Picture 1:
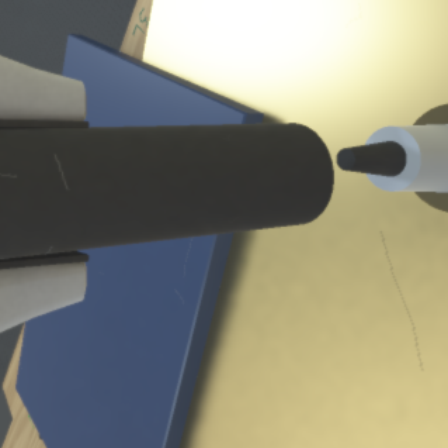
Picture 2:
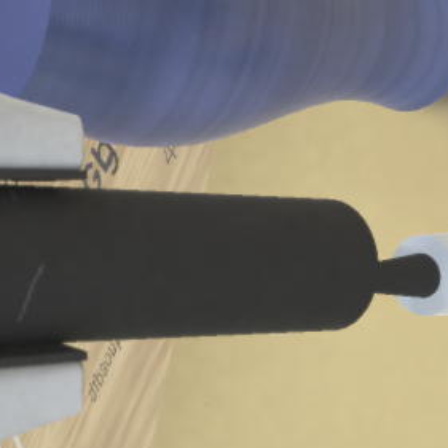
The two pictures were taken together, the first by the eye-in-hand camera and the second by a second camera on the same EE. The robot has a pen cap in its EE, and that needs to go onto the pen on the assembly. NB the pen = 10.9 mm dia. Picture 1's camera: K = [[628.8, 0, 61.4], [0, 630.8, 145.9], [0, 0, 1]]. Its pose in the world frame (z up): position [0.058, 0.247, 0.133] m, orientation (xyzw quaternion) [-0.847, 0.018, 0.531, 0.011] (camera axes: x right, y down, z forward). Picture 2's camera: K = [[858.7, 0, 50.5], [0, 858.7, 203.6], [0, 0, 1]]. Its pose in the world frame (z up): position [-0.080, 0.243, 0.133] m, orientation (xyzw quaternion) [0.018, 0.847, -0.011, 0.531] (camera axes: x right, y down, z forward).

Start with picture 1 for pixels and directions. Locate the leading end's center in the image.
(294, 173)

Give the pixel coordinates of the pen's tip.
(345, 159)

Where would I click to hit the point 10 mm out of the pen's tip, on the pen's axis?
(294, 160)

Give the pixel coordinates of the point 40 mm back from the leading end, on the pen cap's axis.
(34, 191)

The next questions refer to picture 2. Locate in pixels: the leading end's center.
(329, 264)

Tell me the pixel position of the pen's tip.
(363, 278)

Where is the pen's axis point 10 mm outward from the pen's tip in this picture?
(296, 281)

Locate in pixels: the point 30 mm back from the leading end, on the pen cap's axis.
(90, 264)

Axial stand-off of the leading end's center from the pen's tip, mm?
7 mm

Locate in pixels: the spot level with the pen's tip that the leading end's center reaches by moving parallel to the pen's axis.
(378, 262)

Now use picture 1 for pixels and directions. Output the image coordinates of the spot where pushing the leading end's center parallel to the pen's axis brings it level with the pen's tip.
(331, 172)

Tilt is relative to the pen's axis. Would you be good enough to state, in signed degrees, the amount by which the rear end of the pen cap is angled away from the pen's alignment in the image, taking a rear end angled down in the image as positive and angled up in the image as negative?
+2°

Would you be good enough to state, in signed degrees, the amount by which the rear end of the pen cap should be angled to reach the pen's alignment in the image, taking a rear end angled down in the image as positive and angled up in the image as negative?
-2°

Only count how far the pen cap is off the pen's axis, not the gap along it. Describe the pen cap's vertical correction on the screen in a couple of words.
Move it up

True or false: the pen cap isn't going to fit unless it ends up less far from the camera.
True
